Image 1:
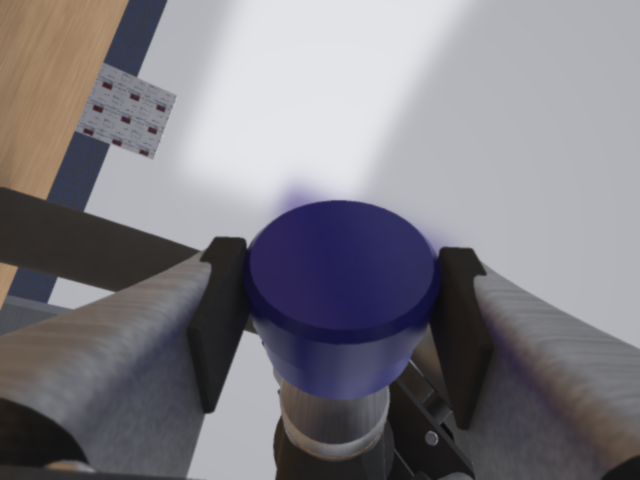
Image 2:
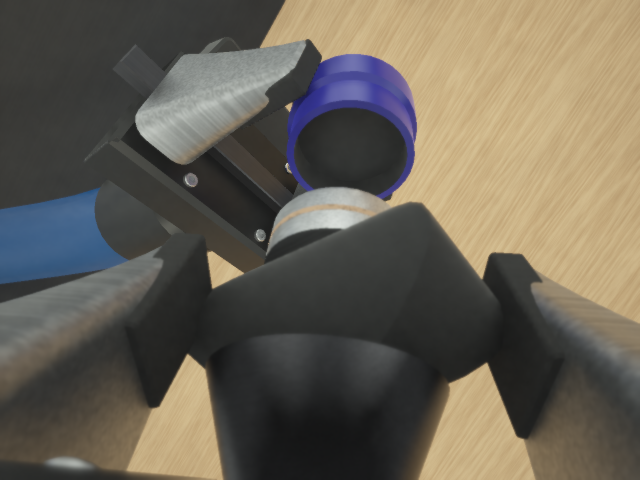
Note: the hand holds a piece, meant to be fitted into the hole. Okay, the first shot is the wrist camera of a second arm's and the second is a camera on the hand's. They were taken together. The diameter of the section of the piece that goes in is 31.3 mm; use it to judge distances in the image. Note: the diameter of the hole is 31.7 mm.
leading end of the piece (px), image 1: x=334, y=388
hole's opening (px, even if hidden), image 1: x=338, y=326
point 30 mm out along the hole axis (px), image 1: x=336, y=386
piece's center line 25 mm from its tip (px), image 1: x=333, y=426
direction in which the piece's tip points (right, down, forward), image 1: [-0.01, -0.75, -0.66]
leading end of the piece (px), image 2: x=339, y=234
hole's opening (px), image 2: x=349, y=159
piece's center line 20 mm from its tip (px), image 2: x=332, y=308
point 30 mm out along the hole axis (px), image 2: x=345, y=240
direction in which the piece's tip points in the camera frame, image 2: [0.09, -0.76, 0.65]
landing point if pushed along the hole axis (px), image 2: x=344, y=163
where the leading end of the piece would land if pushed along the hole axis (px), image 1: x=336, y=333
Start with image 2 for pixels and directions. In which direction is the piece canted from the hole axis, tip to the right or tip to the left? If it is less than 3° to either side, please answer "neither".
neither
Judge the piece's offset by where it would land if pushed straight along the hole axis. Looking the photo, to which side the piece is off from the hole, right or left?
Left
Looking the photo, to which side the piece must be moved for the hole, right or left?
Right
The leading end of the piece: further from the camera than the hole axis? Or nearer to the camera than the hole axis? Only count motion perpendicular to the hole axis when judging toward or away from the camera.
further
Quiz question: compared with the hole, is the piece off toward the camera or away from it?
Away from it
